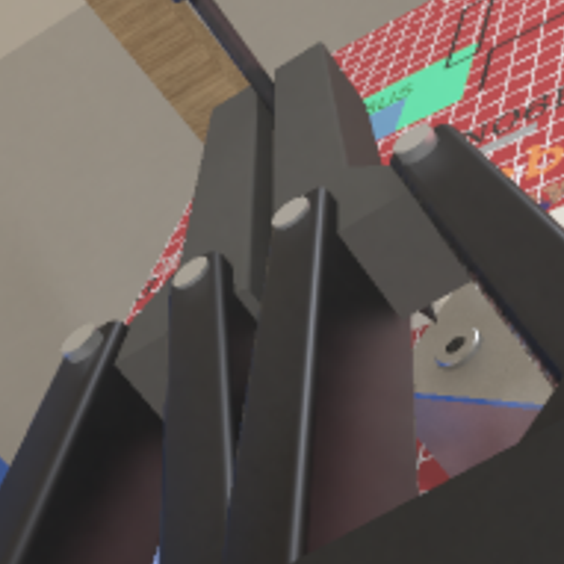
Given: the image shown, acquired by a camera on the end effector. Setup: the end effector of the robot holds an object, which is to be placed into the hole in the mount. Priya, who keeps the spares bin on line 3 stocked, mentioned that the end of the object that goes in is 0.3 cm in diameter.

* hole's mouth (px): (455, 344)
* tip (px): (436, 322)
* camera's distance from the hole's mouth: 21.7 cm
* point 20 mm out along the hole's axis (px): (388, 259)

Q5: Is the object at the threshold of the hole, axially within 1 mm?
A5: no
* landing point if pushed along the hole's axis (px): (476, 373)
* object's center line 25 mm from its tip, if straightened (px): (344, 206)
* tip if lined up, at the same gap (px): (416, 295)

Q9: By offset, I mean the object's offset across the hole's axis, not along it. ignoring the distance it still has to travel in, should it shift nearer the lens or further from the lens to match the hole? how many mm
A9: further from the lens, 11.0 mm

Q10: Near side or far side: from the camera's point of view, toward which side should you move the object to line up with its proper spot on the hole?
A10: Far side

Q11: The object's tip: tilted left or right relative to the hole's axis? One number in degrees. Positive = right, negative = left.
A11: -2

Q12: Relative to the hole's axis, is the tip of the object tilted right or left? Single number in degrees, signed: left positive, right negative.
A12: +2
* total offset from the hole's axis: 11.0 mm
